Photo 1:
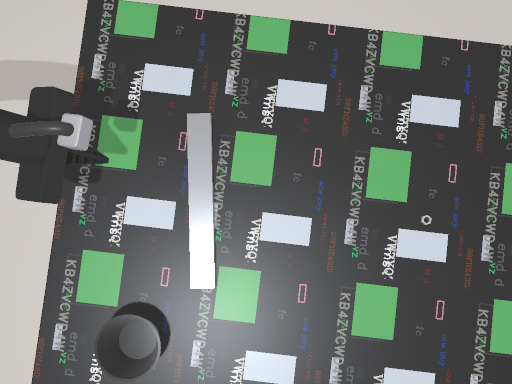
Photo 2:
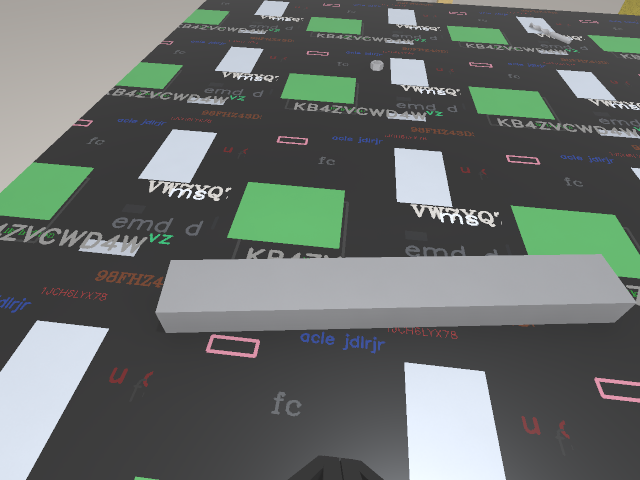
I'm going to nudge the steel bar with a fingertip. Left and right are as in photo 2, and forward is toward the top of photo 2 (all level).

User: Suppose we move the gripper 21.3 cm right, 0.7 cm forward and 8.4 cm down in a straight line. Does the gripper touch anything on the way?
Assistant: Yes.
